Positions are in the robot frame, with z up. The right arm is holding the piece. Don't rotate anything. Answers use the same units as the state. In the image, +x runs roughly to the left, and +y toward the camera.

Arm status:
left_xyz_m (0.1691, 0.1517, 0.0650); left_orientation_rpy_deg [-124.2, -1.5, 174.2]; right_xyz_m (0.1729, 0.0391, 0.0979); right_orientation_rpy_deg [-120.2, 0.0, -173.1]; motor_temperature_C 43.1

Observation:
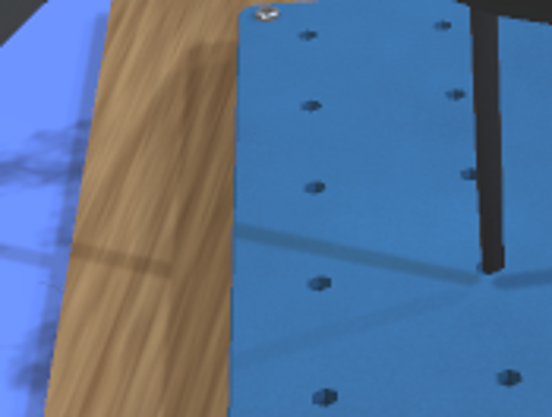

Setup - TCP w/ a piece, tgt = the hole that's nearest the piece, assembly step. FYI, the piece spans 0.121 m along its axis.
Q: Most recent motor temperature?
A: 43.1 C
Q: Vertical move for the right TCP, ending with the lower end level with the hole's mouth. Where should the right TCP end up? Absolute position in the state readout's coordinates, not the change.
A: (0.1729, 0.0391, 0.0948)
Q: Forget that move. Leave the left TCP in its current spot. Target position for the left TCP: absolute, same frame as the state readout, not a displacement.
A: (0.1691, 0.1517, 0.0650)
